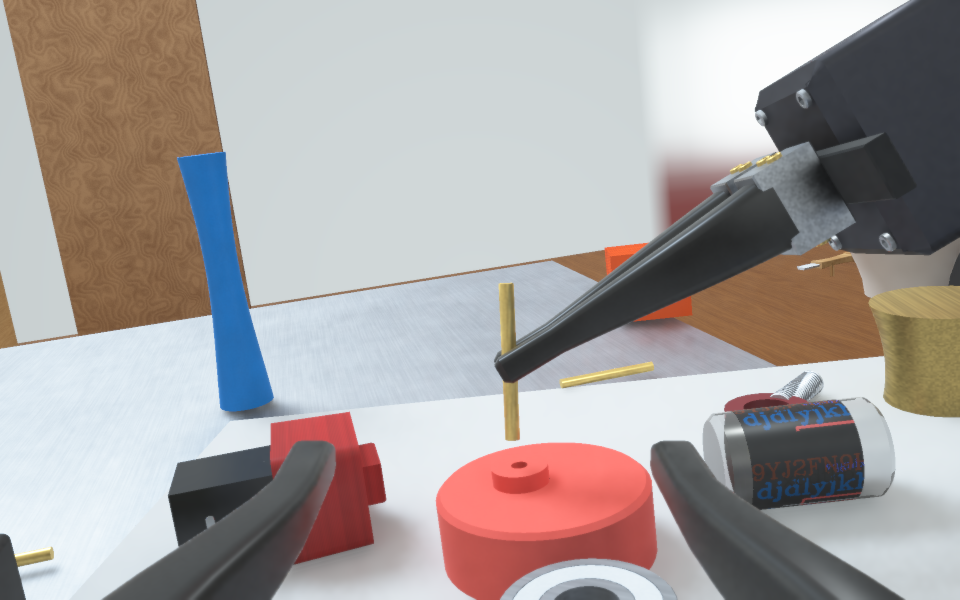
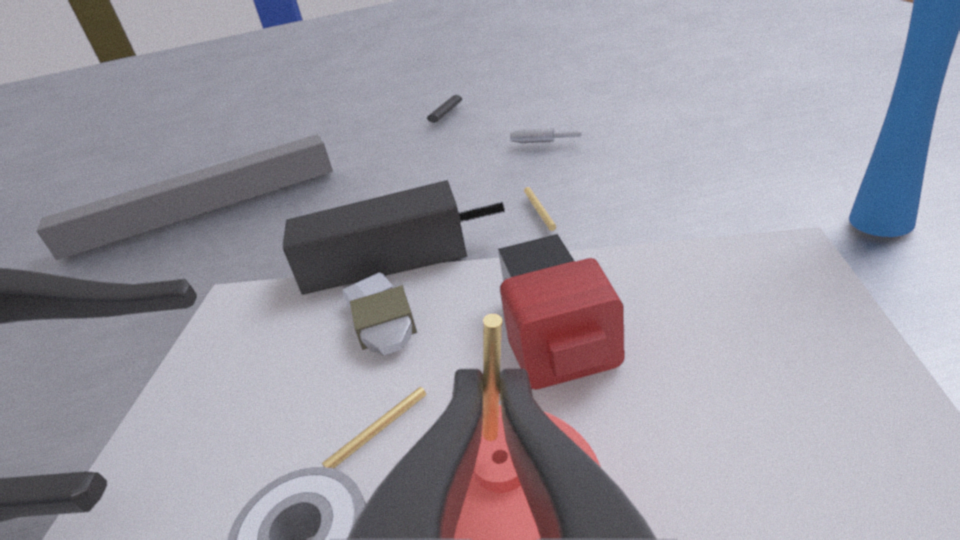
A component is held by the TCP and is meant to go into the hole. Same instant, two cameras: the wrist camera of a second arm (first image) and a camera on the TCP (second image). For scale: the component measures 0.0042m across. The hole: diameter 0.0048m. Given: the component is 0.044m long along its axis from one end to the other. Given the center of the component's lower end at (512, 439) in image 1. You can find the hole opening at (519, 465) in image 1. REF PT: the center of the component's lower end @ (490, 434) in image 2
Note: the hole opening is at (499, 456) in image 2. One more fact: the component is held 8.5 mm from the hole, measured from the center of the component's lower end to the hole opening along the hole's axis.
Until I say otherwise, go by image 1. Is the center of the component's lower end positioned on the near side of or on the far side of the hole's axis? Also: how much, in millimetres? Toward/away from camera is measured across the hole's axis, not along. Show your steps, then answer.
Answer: Image 1: tip at (512, 439), hole at (519, 465)
Image 2: tip at (490, 434), hole at (499, 456)
Let g be the gap along the axis, d the offset away from image 1's camera, and s the offset to the right in image 1
s ≈ -1.0 mm
In image 1 it looks 7.3 mm out along the axis: 0.92 g + 0.4 d = 7.3
In image 2 it looks -1.2 mm across the axis (right is positive): 0.99 d - 0.16 s = -1.2
Solving: g = 8.5 mm, d = -1.4 mm
=> 1.4 mm to the near side
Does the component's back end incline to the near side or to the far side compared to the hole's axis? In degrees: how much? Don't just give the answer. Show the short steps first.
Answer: Tip at (512, 439)
30 mm back along its center line: (508, 333)
If it were straight, that would be at (500, 336)
The difference has a component of 4.3 px to the far side
At about 0.93 px/mm, that's 4.3 / 0.93 = 4.6 mm
Its back end leans asin(4.6 / 30) = 9° that way, so its tip points to the near side
=> 9° to the far side
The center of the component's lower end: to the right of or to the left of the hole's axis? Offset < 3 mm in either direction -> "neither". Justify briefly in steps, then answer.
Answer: Tip at (512, 439), hole at (519, 465)
Gap along the axis ≈ 8.5 mm
Pushed straight in, it lands at (516, 467)
Its miss has a component of 3.6 px left
Scale that way ≈ 3.52 px/mm
Offset = 3.6 / 3.52 = 1.0 mm
=> neither
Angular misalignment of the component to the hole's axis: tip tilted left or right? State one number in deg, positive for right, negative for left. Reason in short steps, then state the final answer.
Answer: Tip at (512, 439)
30 mm back along its center line: (508, 333)
If it were straight, that would be at (500, 336)
The difference has a component of 8.0 px right
At about 3.62 px/mm, that's 8.0 / 3.62 = 2.2 mm
Its back end leans asin(2.2 / 30) = 4° that way, so its tip points left
=> -4
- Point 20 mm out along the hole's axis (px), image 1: (511, 398)
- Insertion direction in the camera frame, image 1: [0.12, 0.97, 0.21]
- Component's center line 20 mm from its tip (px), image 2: (491, 387)
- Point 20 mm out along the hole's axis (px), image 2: (489, 409)
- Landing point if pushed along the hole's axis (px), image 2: (494, 454)
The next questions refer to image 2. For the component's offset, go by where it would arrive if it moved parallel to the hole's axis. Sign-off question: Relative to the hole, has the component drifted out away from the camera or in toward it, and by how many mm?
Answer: Out away from the camera, 1.2 mm
